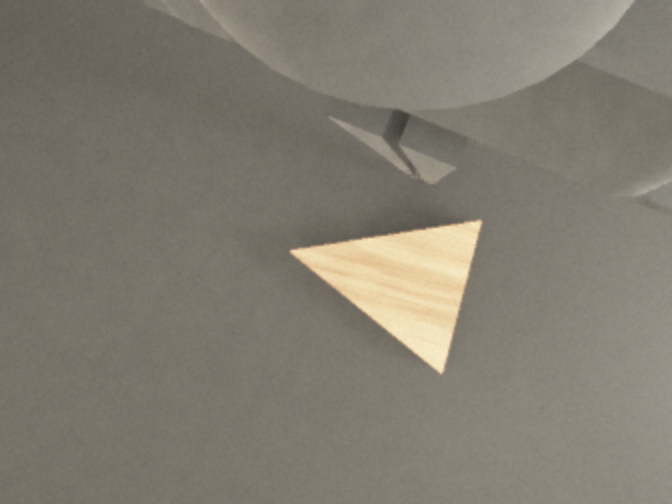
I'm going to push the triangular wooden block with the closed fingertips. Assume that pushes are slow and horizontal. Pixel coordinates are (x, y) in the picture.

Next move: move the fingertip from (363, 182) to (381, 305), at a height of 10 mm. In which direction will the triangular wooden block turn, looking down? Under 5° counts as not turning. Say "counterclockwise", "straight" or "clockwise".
counterclockwise
